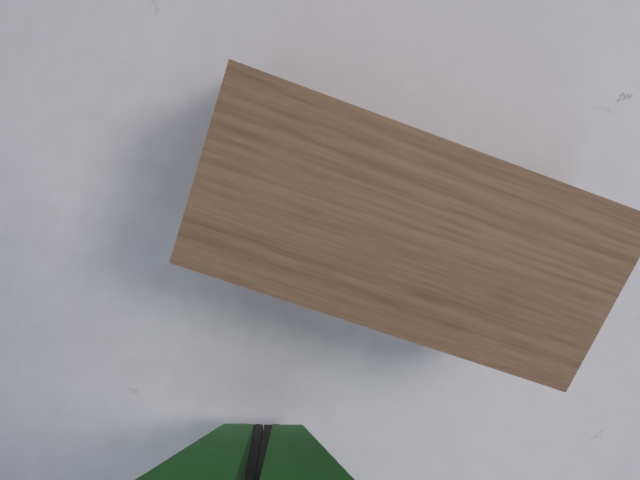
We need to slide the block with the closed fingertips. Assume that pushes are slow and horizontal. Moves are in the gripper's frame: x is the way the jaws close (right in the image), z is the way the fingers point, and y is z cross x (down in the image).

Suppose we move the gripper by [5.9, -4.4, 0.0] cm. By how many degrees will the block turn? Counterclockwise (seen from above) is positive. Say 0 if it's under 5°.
38

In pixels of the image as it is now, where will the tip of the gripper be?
[572, 243]

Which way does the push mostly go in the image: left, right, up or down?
right

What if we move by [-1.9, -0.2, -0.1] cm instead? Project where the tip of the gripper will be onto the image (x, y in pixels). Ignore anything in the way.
[173, 428]

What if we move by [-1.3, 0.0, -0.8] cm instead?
[195, 460]

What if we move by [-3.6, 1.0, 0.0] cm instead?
[97, 470]
